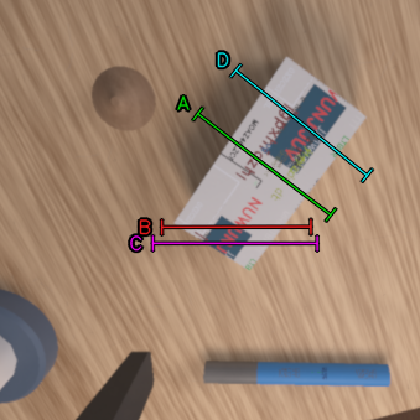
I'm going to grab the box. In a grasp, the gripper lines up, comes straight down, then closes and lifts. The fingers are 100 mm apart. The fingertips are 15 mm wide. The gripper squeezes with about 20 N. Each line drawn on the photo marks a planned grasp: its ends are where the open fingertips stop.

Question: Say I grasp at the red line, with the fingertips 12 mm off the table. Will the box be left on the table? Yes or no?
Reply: Yes
